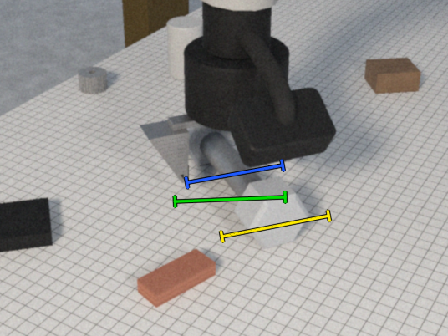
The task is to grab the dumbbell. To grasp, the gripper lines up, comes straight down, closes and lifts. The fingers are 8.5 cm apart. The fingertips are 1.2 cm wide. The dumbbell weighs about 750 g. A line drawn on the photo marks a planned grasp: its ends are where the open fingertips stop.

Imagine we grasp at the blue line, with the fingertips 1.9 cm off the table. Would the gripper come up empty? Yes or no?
No
